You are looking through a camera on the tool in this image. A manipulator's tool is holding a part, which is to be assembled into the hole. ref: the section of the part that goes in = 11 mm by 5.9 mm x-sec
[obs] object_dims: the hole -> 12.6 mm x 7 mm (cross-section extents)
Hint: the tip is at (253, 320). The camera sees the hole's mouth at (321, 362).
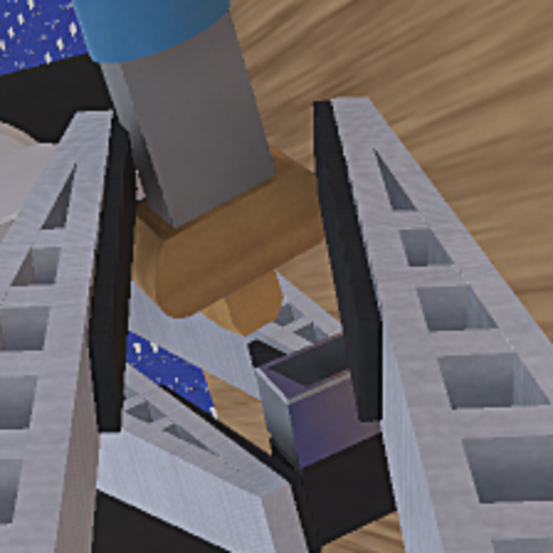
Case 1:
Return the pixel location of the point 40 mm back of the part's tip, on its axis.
(166, 43)
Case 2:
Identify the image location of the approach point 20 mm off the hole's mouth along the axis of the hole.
(295, 225)
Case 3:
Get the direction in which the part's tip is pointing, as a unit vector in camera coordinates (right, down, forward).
[0.27, 0.88, 0.40]
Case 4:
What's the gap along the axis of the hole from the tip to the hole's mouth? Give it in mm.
9.3 mm
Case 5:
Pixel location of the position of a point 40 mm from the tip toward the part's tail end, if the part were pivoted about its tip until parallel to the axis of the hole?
(192, 24)
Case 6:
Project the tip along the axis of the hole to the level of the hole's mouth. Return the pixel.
(266, 383)
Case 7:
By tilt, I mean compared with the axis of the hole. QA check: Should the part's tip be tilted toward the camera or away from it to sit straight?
The tip should be tilted 5.5° toward the camera.
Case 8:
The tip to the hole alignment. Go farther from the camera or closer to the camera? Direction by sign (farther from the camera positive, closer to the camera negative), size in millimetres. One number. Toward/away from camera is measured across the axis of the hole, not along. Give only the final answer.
2.5
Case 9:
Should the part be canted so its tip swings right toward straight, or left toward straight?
Left
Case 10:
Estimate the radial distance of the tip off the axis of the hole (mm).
7.9 mm
